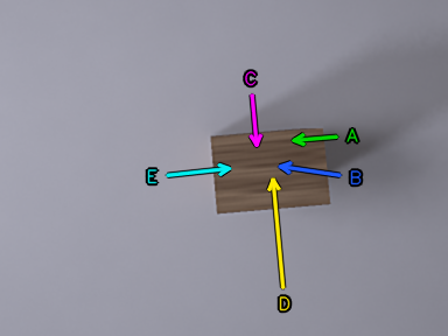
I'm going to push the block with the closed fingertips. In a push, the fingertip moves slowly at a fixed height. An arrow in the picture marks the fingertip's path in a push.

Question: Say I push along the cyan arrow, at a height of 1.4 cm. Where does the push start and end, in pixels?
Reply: From (168, 175) to (229, 168)

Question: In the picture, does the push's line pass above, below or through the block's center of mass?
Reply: Through it

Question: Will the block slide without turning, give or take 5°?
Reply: Yes.
